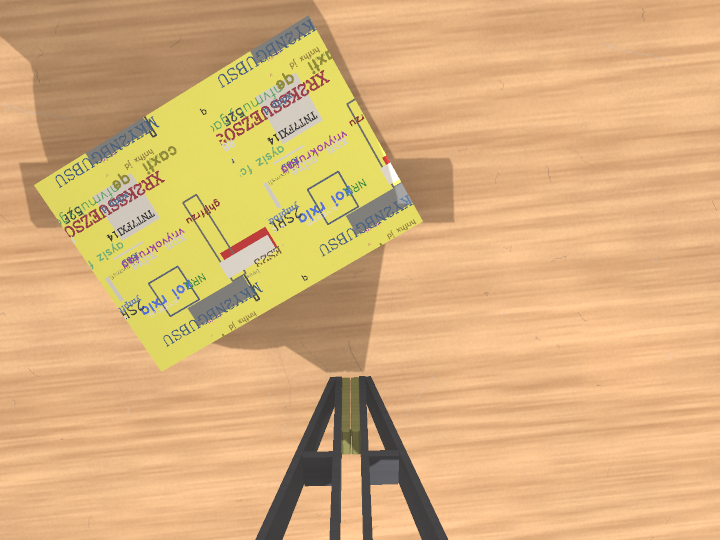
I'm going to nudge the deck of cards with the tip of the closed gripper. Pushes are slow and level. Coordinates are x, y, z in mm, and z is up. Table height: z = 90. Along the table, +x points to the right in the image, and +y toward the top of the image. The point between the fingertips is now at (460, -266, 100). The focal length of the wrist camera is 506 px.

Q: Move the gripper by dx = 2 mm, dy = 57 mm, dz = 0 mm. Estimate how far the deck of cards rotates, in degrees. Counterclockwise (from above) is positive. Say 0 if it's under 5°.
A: 23
